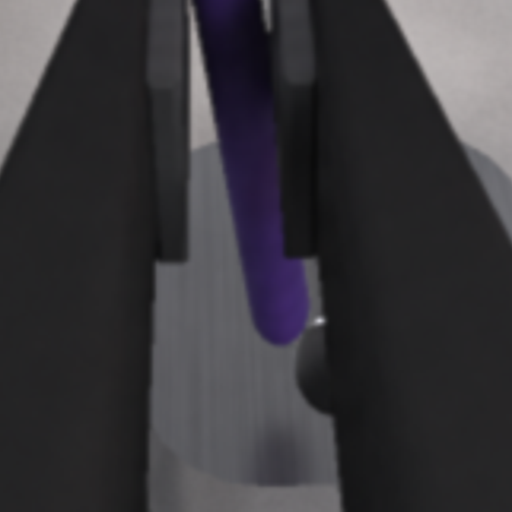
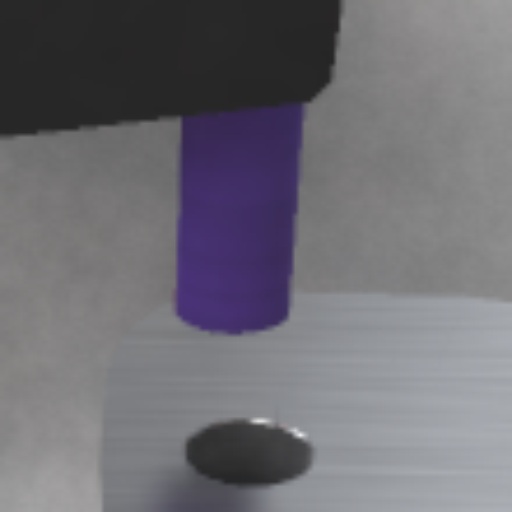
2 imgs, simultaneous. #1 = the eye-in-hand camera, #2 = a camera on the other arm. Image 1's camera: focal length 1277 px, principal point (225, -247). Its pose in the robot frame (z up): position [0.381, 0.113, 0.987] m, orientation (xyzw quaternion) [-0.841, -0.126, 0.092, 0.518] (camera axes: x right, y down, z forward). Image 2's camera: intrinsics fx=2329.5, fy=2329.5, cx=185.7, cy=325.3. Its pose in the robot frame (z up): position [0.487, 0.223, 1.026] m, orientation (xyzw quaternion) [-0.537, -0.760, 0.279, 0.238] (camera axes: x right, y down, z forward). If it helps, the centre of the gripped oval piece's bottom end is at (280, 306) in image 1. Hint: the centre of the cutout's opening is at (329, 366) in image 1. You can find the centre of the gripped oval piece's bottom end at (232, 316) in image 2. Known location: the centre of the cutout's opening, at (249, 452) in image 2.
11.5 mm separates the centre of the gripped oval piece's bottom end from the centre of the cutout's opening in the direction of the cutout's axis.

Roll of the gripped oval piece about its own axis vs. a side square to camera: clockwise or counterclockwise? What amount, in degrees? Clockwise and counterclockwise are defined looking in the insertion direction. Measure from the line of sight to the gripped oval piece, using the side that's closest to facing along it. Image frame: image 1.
5° clockwise

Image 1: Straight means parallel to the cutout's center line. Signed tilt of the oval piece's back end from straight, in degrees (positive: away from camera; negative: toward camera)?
-2°

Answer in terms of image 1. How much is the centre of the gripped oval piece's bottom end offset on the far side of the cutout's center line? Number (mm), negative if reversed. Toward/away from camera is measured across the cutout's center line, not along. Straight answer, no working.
-2.6

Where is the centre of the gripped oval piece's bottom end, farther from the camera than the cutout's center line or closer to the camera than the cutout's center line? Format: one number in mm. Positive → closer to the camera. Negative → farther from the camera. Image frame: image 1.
2.6

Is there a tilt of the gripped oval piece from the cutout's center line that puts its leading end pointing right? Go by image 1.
yes

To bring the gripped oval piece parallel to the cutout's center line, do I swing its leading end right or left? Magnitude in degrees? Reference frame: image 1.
6° left

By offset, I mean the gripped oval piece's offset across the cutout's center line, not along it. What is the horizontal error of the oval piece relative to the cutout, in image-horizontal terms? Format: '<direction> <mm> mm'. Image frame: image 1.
left 4.9 mm

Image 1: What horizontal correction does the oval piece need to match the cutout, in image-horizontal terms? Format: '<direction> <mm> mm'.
right 4.9 mm

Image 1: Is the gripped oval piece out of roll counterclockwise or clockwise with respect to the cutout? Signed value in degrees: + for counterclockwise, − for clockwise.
0
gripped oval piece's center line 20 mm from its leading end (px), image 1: (253, 154)
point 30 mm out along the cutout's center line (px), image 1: (333, 140)
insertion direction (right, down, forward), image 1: [0.03, 0.89, 0.45]
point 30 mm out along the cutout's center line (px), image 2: (281, 198)
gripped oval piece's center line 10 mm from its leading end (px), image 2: (237, 221)
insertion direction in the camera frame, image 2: [-0.06, 0.68, 0.73]
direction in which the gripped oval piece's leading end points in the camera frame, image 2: [-0.03, 0.76, 0.65]
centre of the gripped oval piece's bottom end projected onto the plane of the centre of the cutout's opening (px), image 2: (221, 406)
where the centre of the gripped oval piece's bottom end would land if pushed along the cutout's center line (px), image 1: (280, 387)
